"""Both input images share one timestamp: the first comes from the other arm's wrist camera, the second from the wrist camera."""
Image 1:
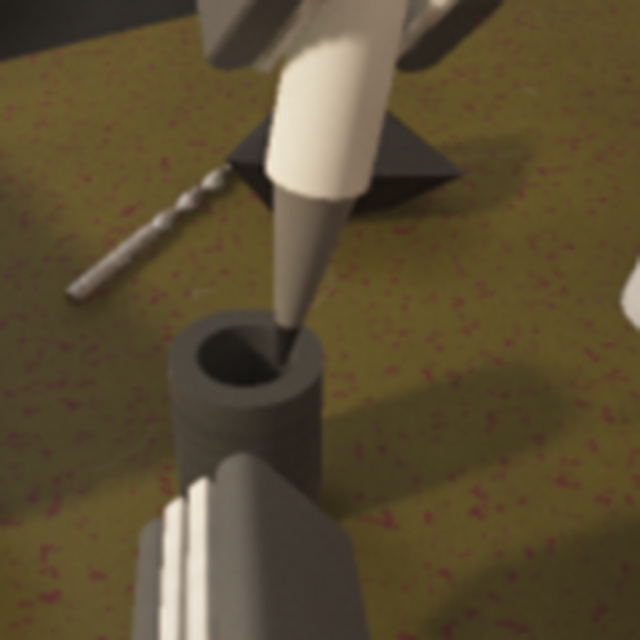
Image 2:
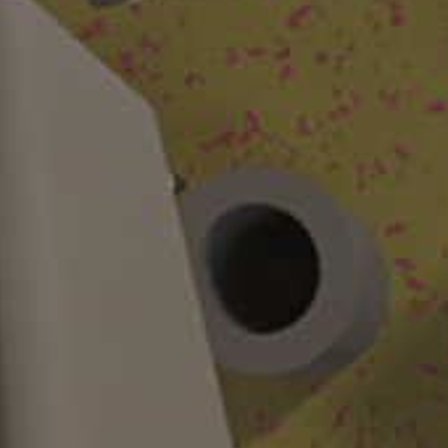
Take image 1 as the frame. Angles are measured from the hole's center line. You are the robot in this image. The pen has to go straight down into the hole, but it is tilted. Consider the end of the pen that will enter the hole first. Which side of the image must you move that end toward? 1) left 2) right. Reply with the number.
2
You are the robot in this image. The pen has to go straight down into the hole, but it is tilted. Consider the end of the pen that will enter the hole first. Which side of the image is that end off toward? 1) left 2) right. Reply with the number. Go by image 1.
1
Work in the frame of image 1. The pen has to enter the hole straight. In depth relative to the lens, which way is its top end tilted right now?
Away from the lens
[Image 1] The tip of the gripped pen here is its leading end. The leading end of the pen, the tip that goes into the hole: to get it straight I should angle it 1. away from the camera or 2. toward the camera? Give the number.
1
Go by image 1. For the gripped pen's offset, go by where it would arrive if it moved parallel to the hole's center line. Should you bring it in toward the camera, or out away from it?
Out away from it
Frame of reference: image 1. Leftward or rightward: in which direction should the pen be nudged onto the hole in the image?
Leftward
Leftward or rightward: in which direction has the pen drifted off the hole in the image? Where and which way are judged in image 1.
Rightward
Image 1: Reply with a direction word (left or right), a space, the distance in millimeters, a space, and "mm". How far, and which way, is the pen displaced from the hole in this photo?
right 4.0 mm
